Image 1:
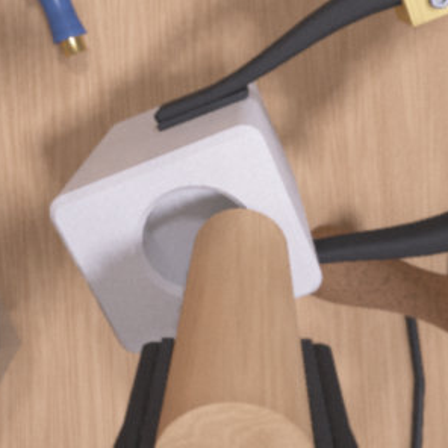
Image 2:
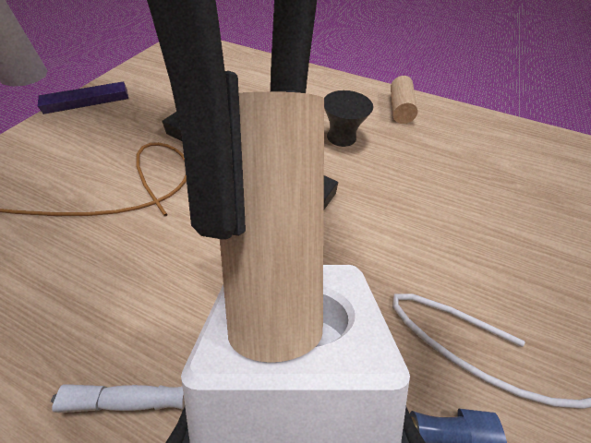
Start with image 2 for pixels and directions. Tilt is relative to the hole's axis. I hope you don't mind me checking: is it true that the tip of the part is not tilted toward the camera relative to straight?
No
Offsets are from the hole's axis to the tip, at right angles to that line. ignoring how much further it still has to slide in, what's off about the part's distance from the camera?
it's too close
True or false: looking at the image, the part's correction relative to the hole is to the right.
True
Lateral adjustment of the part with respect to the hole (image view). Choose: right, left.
Right
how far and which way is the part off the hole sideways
5.8 mm left
